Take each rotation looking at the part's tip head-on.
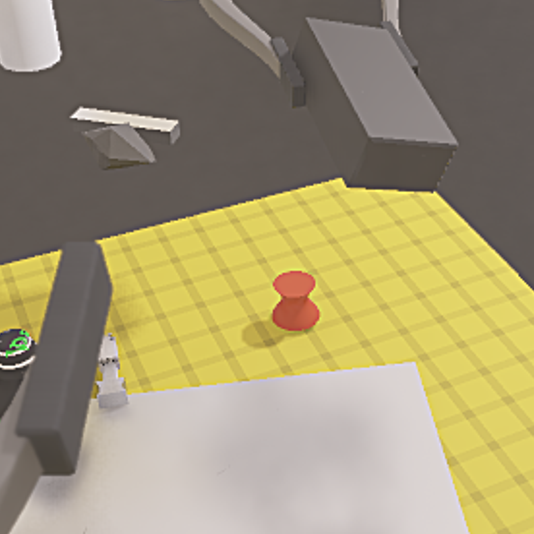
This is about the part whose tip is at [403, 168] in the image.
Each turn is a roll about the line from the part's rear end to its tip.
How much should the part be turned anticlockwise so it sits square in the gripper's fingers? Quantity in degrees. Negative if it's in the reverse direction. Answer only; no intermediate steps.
+18
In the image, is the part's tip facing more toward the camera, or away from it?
Toward
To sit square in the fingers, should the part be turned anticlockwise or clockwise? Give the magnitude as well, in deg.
Anticlockwise, 18 degrees
